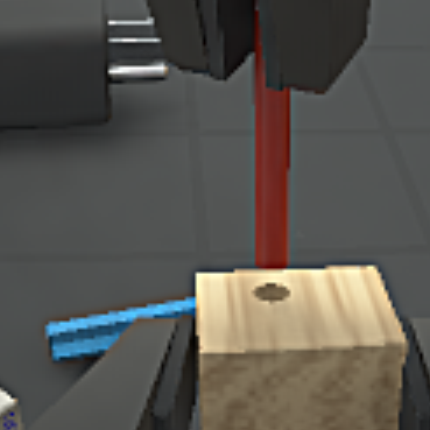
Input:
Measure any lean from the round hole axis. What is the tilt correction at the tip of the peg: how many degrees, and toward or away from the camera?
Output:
5.1° away from the camera
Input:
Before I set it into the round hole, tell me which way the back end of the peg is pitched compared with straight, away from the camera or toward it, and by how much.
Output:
Away from the camera by 5.1°
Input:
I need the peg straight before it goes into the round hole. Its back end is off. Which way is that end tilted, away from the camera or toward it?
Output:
Away from the camera.
